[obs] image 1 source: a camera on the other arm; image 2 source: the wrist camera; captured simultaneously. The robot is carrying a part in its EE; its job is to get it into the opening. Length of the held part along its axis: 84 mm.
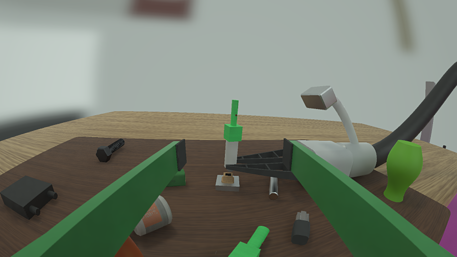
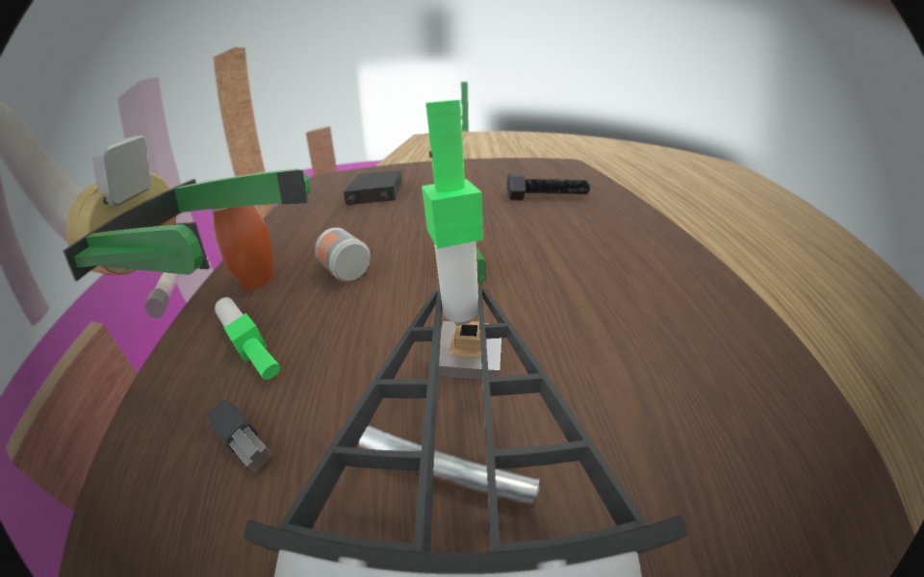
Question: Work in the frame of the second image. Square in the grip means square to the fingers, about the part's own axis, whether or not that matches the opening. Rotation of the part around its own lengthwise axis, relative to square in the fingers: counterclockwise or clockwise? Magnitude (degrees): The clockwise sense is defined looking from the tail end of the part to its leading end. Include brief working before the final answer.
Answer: Across its leading end, its midline runs from (455, 322) to (467, 319)
Square in the fingers, that would run from (455, 320) to (468, 320)
So it's rolled about 17° counterclockwise
Final answer: counterclockwise, 17°

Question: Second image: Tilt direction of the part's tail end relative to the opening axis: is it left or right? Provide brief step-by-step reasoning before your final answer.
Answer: Leading end at (461, 320)
50 mm back along its center line: (451, 206)
If it were straight, that would be at (457, 205)
The difference has a component of 5.3 px left
At about 3.05 px/mm, that's 5.3 / 3.05 = 1.7 mm
Its tail end leans asin(1.7 / 50) = 2° that way, so its leading end points right
Final answer: left

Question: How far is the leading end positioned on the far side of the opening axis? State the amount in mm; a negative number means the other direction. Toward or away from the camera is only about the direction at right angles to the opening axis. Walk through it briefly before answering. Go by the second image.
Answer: The second image: leading end at (461, 320), opening at (469, 330)
The first image: leading end at (229, 170), opening at (228, 174)
Let g be the gap along the axis, d the offset away from the second image's camera, and s the offset to the right in the second image
s ≈ -3.0 mm
In the second image it looks 4.0 mm out along the axis: 0.73 g + 0.68 d + 0.01 s = 4.0
In the first image it looks 1.7 mm across the axis (right is positive): -0.99 d - 0.14 s = 1.7
Solving: g = 6.7 mm, d = -1.3 mm
Final answer: -1.3

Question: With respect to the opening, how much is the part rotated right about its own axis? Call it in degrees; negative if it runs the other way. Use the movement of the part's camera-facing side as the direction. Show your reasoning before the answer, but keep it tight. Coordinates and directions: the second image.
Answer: Across its leading end, its midline runs from (455, 322) to (467, 319)
Matched to the opening, that would run from (455, 320) to (467, 320)
So it's rolled about 24° right
Final answer: 24

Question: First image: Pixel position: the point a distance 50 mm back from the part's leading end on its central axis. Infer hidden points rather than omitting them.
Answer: (233, 130)

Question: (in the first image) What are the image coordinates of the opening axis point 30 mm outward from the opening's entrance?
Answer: (229, 151)

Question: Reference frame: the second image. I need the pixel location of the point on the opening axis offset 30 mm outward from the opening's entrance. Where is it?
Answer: (467, 271)

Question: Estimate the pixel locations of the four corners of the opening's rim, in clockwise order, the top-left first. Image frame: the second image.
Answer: (461, 324), (478, 325), (476, 336), (459, 335)

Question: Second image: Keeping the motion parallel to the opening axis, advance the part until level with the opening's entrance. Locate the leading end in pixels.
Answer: (462, 332)

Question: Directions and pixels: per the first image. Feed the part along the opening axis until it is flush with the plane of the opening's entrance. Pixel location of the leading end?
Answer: (229, 175)

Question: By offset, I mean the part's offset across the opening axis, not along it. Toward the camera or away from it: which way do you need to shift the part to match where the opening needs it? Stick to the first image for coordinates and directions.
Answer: Away

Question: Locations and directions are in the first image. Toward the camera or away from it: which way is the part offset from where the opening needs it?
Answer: Toward

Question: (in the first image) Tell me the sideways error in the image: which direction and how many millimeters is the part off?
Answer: Right, 1.7 mm

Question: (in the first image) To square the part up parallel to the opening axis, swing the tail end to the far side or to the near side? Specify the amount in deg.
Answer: far side, 2°

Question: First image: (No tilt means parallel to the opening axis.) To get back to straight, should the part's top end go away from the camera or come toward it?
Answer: Away
